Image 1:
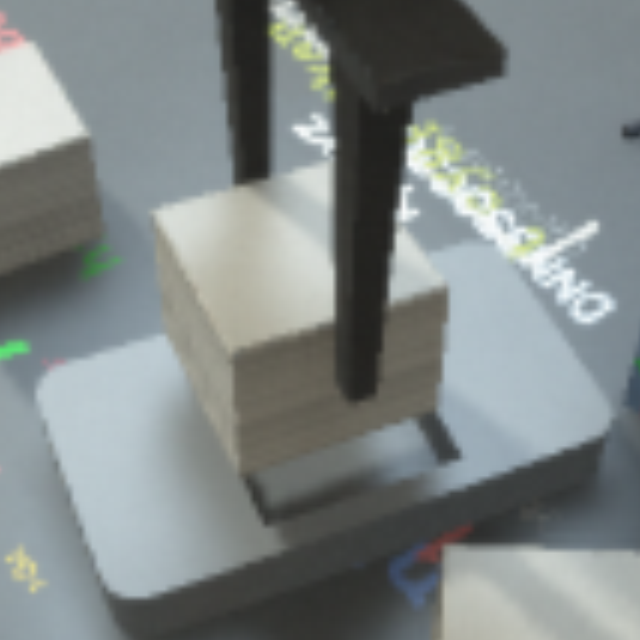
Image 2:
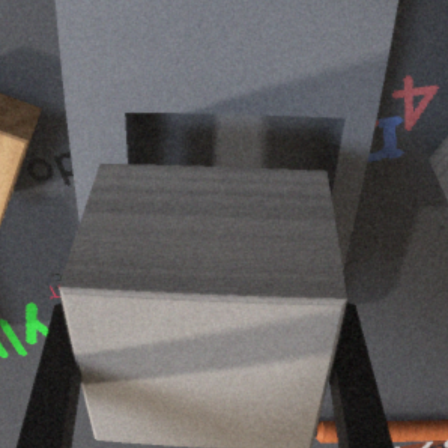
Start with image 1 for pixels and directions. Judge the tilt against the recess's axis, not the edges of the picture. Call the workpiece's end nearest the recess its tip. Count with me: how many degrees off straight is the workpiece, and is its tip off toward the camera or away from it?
4 degrees, toward the camera.

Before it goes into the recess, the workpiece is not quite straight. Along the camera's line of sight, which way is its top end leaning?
Away from the camera

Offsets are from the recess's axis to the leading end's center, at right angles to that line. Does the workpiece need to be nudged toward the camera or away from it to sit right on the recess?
Toward it

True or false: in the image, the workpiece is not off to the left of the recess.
False

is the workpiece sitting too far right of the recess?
no

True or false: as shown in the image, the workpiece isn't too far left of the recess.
False
